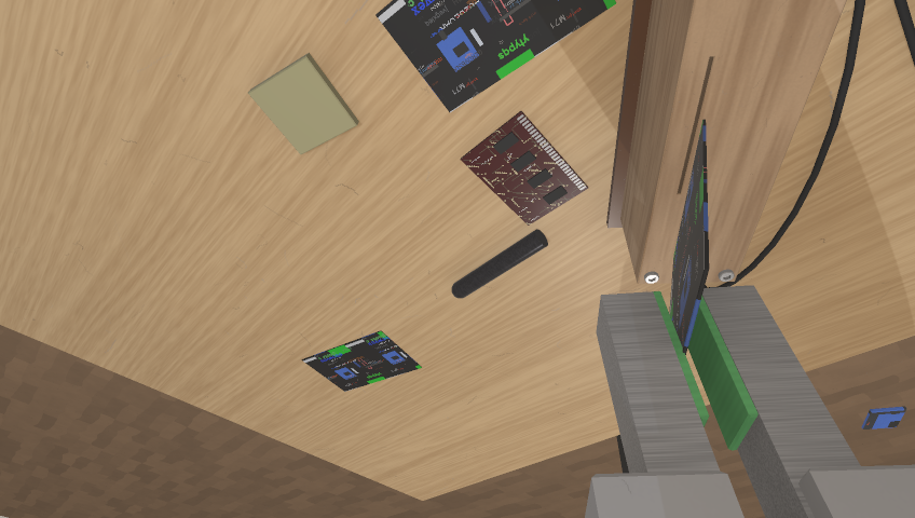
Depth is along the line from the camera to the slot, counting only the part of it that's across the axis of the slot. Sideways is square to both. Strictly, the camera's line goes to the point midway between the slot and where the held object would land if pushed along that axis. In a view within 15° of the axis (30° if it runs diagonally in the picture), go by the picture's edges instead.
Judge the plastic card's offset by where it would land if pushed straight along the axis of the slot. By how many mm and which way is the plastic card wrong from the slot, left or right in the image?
10 mm left
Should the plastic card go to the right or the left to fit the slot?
It should go to the right.
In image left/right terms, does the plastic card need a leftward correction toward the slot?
No
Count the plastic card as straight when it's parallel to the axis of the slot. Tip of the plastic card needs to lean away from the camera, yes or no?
No
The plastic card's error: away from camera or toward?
Away from the camera.
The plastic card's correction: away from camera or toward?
Toward the camera.
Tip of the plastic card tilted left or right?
Right
